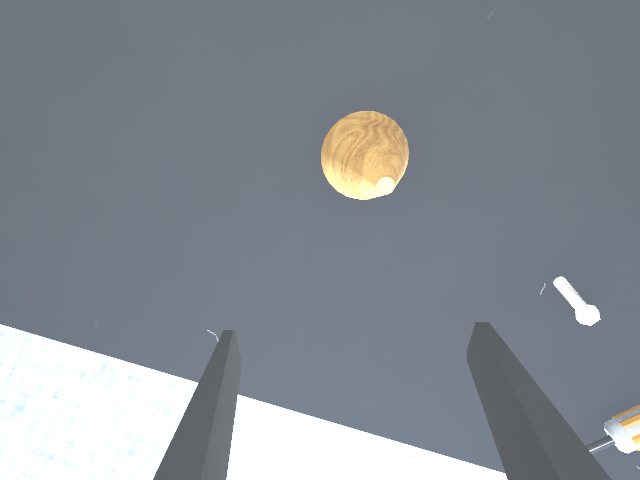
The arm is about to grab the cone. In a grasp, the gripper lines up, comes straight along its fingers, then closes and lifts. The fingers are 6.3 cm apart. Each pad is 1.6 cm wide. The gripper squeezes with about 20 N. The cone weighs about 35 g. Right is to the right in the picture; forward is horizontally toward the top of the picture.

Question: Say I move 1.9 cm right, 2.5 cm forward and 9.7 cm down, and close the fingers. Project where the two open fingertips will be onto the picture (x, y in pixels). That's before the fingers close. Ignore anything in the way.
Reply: (309, 174) and (442, 171)

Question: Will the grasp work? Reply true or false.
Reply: true

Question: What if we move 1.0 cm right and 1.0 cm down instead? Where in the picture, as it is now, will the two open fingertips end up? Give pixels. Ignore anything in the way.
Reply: (279, 323) and (492, 316)

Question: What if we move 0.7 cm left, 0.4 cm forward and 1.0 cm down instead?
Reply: (218, 311) and (436, 304)

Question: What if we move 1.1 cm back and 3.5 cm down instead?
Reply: (255, 312) and (430, 307)
